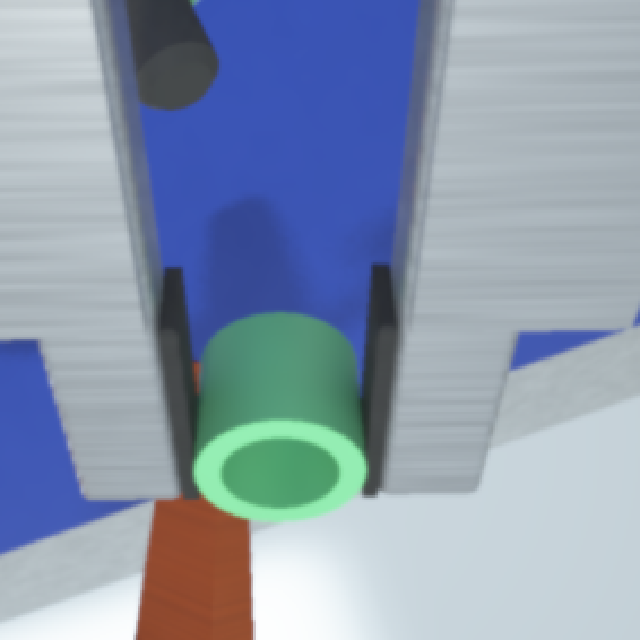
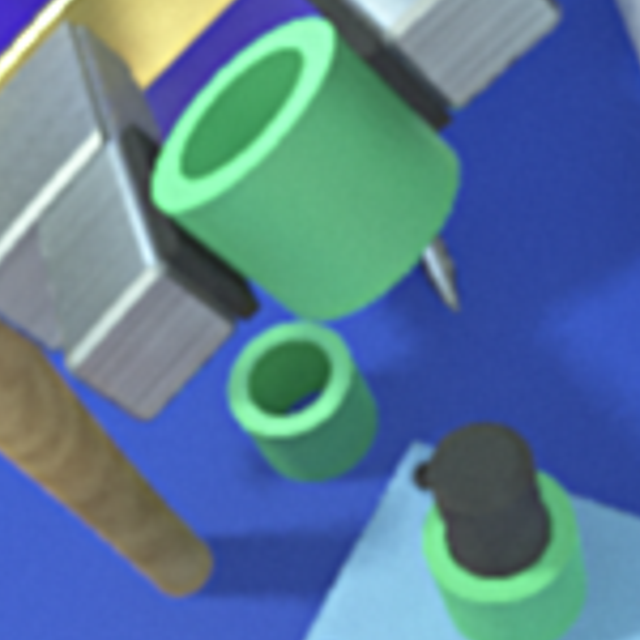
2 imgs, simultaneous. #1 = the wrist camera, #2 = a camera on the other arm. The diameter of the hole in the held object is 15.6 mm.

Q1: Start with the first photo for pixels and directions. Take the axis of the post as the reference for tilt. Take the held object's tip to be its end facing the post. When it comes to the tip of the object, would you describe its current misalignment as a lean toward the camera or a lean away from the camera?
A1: Away

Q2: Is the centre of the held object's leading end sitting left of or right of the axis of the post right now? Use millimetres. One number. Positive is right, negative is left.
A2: -4.6

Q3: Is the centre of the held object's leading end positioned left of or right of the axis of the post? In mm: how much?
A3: left, 4.6 mm

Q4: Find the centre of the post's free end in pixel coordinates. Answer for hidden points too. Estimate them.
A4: (181, 86)

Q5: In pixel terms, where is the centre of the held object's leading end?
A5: (278, 367)

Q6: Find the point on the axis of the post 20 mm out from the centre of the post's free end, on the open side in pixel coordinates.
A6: (230, 188)

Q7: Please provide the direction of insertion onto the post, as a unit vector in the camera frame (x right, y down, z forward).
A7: [-0.39, -0.87, 0.30]

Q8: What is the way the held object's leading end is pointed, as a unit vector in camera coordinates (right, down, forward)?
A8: [-0.01, -0.79, 0.62]

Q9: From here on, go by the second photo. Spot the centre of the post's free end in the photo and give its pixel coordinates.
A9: (477, 459)

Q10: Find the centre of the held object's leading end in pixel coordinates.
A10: (370, 229)

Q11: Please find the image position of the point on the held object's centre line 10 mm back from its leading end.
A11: (302, 168)

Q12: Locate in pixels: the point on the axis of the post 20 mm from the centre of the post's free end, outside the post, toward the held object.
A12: (452, 370)

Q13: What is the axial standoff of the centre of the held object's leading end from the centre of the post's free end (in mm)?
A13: 49.3 mm

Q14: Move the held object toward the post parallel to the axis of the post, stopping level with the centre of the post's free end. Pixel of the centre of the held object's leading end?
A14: (450, 481)

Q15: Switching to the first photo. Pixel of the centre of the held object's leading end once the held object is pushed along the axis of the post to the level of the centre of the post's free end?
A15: (155, 99)
